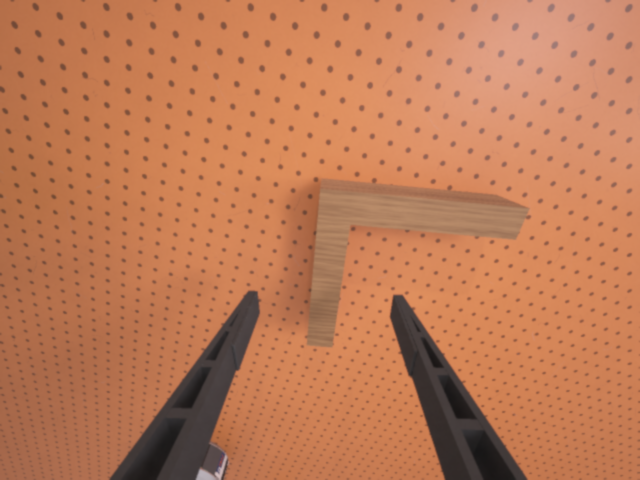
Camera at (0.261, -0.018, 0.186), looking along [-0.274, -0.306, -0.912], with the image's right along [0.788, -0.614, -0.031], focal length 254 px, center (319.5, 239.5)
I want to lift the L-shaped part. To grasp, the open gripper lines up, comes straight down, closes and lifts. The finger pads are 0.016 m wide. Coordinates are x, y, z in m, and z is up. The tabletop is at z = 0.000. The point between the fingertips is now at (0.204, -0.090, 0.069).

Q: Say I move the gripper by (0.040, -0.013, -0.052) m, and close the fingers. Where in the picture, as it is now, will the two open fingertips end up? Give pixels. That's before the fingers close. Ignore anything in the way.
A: (328, 242) and (432, 244)

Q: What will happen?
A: A finger hits the L-shaped part on the way in.

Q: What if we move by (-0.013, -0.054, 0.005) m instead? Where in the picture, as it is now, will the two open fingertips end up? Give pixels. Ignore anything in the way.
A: (301, 373) and (421, 377)

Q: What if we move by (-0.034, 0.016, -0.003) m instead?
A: (201, 308) and (326, 311)

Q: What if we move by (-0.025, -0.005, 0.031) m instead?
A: (213, 373) and (365, 378)

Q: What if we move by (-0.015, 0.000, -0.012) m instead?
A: (246, 301) and (366, 304)
